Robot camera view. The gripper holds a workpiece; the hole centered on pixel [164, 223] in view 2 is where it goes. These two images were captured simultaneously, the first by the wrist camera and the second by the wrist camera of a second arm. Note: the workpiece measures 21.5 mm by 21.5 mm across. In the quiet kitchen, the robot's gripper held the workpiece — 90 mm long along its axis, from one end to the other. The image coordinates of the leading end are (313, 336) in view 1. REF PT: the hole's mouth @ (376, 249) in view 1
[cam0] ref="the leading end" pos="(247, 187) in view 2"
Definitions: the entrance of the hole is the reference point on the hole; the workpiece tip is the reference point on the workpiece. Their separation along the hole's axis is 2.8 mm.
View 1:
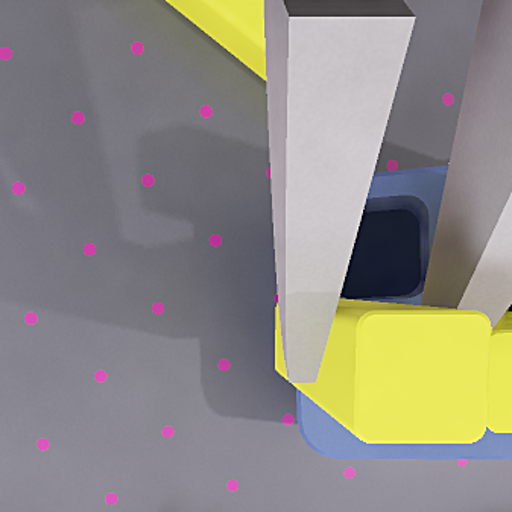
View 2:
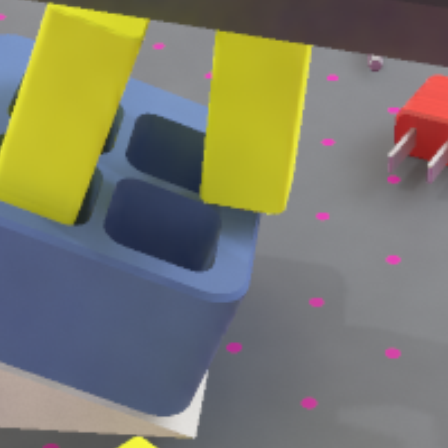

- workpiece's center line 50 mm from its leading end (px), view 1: (359, 354)
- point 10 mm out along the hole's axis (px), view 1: (376, 247)
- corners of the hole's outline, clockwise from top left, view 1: (322, 202), (428, 192), (430, 296), (326, 302)
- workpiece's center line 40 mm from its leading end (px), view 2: (264, 44)
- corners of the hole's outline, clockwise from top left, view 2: (119, 171), (224, 211), (211, 278), (99, 237)
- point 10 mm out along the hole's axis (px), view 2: (177, 192)
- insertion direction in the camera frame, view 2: [-0.34, 0.70, 0.63]
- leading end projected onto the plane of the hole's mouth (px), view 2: (243, 195)
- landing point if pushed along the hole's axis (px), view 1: (313, 336)
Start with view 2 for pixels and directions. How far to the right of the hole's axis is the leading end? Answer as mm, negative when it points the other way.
15
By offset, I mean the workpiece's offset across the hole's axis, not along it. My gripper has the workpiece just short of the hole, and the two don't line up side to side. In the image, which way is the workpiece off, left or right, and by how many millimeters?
Right, 15 mm
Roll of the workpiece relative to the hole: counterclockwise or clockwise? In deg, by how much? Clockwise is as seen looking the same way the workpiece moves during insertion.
clockwise, 3°
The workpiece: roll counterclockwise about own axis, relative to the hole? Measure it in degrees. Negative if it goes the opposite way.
-3
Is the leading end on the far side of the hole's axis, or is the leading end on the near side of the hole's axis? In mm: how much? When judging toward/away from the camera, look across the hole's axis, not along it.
far side, 25 mm
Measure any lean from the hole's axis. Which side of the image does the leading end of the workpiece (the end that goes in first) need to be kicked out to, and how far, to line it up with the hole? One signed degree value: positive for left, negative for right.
15°
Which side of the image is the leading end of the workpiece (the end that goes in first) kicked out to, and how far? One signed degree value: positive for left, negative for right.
-15°
